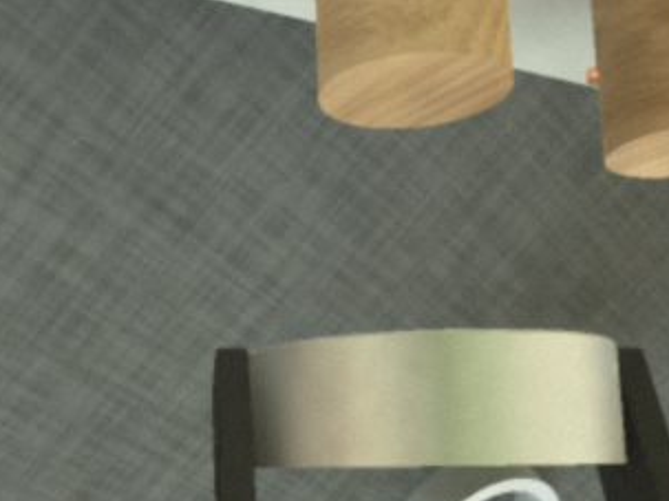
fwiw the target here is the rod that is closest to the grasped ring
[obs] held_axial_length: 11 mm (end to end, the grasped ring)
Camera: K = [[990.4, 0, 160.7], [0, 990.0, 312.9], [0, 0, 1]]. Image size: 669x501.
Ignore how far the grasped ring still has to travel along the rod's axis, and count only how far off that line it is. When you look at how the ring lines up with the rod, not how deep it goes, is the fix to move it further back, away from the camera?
No
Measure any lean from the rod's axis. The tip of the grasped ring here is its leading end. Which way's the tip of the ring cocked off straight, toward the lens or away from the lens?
Toward
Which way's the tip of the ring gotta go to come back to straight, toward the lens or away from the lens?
Away
